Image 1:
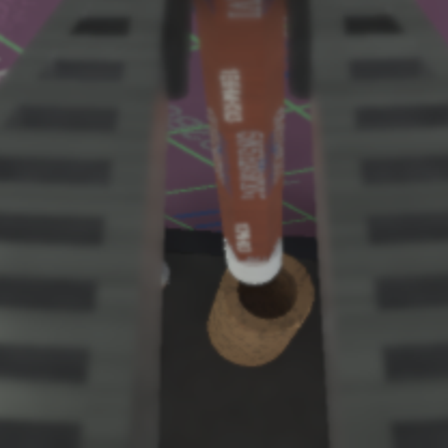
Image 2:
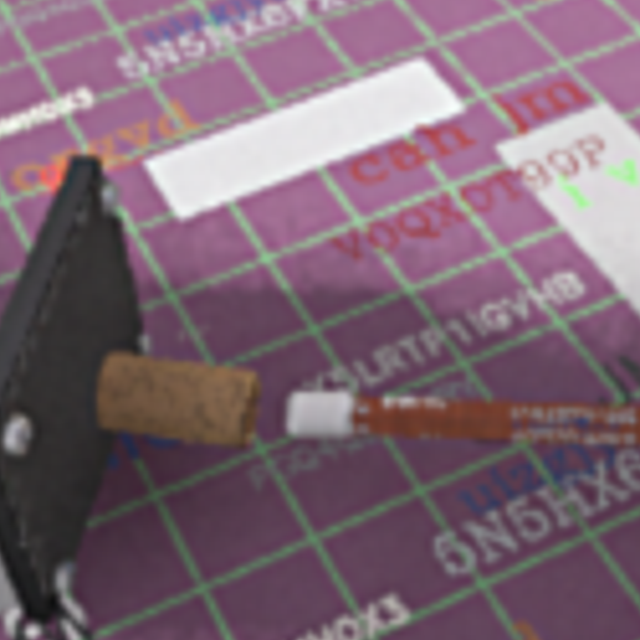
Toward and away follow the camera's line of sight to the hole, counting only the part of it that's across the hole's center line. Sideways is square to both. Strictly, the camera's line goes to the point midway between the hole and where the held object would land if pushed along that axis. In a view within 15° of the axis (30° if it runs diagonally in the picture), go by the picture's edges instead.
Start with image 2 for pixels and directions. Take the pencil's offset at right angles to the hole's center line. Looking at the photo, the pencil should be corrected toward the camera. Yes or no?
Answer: Yes
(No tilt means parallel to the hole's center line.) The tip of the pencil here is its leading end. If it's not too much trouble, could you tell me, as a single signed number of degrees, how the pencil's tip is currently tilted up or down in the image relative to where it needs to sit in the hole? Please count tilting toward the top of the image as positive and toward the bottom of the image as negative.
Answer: -6°
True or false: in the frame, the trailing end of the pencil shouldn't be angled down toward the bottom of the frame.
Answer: False
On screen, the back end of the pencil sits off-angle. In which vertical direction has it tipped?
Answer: Up
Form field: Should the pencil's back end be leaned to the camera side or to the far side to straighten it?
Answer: The back end should be leaned 4° to the camera side.
